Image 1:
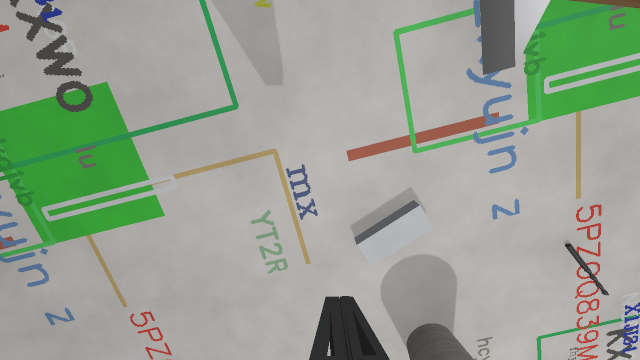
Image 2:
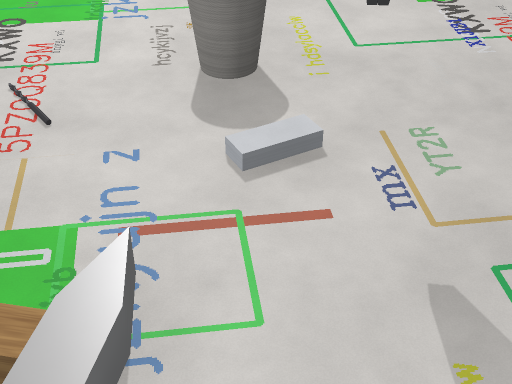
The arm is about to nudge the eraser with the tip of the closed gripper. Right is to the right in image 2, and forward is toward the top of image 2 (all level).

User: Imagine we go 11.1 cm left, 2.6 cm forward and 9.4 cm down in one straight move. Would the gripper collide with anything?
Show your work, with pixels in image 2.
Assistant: Path of the gripper's tip: (377, 0) to (179, 130)
Height above the table: 10.4 cm to 1.0 cm
Nothing is in the way.
Answer: No
